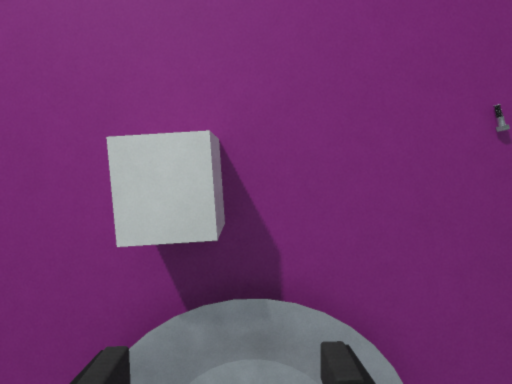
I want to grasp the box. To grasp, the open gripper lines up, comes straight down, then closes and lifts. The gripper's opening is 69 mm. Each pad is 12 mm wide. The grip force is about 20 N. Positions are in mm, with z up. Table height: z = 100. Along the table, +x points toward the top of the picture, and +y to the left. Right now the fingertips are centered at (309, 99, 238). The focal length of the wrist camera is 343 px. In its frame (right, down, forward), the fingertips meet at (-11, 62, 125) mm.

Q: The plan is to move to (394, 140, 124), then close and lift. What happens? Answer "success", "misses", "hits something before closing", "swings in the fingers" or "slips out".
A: success

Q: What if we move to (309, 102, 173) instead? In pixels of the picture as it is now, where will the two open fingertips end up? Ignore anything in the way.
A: (166, 297) and (291, 294)

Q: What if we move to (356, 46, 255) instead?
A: (282, 249) and (505, 245)

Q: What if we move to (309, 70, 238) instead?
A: (210, 364) and (399, 359)

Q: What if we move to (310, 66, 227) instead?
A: (224, 346) and (398, 342)

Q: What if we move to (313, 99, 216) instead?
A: (148, 327) and (309, 323)

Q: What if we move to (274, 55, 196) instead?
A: (252, 383) and (391, 380)

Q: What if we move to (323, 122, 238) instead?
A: (66, 328) and (259, 324)

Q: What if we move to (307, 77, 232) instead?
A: (196, 362) and (376, 358)
